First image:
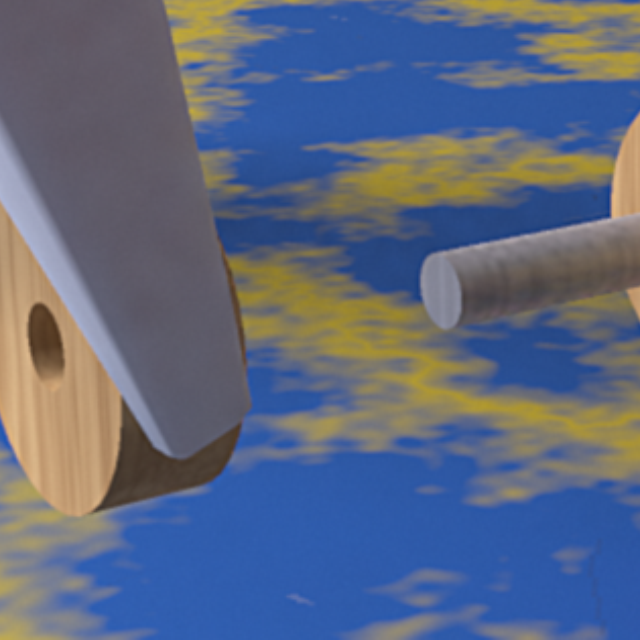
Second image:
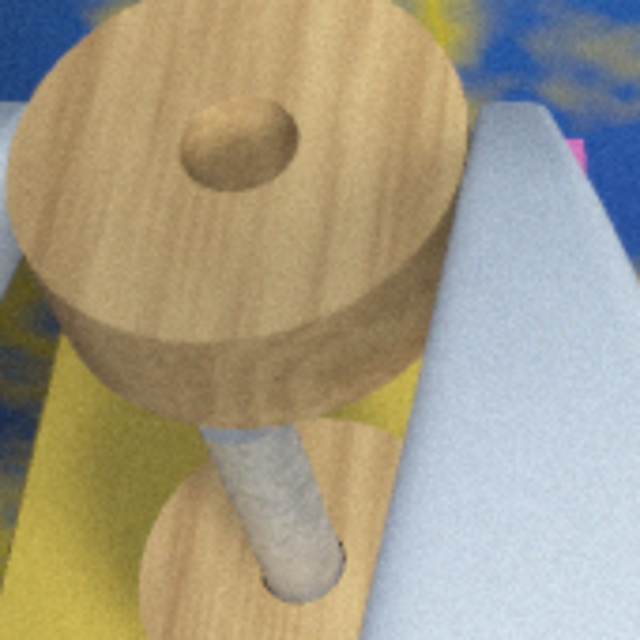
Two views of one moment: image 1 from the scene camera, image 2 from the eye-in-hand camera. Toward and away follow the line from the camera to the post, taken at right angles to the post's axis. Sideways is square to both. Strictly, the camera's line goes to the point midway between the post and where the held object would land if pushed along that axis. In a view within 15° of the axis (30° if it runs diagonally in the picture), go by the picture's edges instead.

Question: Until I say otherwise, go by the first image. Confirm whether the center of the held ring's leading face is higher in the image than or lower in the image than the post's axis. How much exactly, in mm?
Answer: higher, 2.3 mm
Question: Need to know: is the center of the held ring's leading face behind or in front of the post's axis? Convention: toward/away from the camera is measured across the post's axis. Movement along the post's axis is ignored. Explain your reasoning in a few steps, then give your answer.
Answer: The first image: leading end at (169, 321), post at (440, 291)
The second image: leading end at (270, 239), post at (239, 404)
Let g be the gap along the axis, d the offset away from the first image's camera, and s the offset downward in the first image
s ≈ -2.3 mm
In the first image it looks 23.8 mm out along the axis: 0.87 g + 0.5 d = 23.8
In the second image it looks 6.0 mm across the axis (right is positive): 0.99 d + 0.14 s = 6.0
Solving: g = 23.7 mm, d = 6.4 mm
Answer: behind
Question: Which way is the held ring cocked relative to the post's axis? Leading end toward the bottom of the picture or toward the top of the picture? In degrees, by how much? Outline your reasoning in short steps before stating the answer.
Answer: Leading end at (169, 321)
10 mm back along its center line: (60, 343)
If it were straight, that would be at (60, 343)
The difference has a component of 0.0 px toward the bottom of the picture
At about 11.61 px/mm, that's 0.0 / 11.61 = 0.0 mm
Its tail end leans asin(0.0 / 10) = 0° that way
Answer: 0 deg
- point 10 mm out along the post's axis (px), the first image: (345, 311)
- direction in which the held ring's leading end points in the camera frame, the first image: [0.76, -0.13, 0.63]
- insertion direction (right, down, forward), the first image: [0.76, -0.13, 0.63]
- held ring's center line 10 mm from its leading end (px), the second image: (243, 155)
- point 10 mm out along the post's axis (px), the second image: (213, 340)
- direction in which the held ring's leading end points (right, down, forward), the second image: [0.00, 0.62, 0.79]
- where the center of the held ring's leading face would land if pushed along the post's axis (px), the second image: (325, 405)
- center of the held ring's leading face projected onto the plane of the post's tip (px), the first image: (403, 274)
